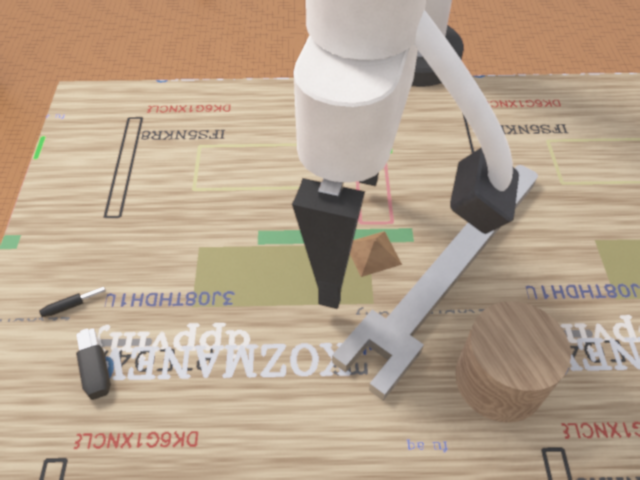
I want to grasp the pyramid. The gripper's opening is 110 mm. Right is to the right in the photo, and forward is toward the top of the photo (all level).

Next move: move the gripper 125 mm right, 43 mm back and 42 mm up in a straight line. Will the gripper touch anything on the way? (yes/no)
yes
